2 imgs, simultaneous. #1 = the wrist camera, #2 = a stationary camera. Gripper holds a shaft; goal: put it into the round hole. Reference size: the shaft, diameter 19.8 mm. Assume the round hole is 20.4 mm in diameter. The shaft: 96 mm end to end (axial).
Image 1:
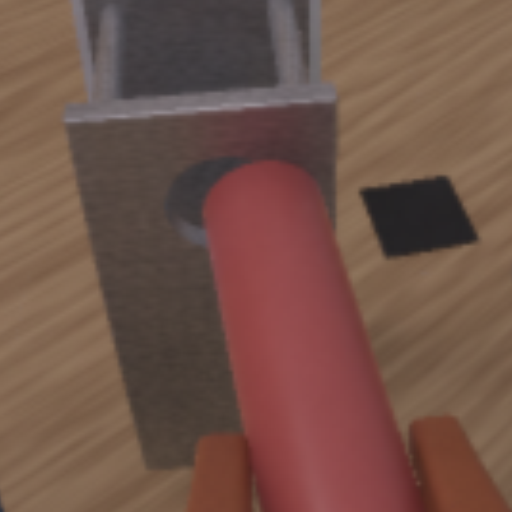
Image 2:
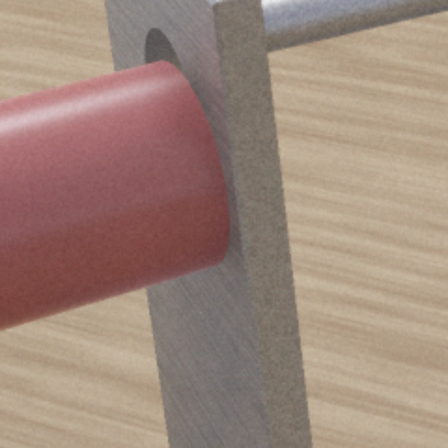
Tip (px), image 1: (262, 208)
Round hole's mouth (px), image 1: (226, 204)
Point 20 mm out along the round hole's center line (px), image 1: (233, 293)
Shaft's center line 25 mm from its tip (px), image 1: (291, 318)
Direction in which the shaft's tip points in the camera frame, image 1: [-0.19, -0.57, 0.80]
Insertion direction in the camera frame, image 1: [-0.11, -0.59, 0.80]
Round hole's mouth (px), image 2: (177, 131)
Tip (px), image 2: (186, 164)
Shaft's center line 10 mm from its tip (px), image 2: (82, 192)
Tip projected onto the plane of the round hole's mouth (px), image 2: (196, 161)
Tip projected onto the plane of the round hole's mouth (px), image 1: (262, 204)
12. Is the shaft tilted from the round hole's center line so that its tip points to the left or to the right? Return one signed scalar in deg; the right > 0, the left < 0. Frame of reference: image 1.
-5
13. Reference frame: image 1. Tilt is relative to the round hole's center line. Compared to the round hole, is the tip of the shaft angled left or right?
Left.
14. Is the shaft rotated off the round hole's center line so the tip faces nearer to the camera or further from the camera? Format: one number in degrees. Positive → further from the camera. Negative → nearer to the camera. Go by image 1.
1
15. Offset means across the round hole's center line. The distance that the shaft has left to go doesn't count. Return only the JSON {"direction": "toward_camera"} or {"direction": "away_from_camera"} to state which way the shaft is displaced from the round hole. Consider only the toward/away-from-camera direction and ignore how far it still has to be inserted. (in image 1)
{"direction": "away_from_camera"}
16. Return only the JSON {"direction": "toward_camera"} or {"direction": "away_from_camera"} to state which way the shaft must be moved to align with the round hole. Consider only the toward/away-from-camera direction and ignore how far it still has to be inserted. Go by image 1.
{"direction": "toward_camera"}
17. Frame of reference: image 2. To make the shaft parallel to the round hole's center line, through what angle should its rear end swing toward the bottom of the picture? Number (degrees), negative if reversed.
-1
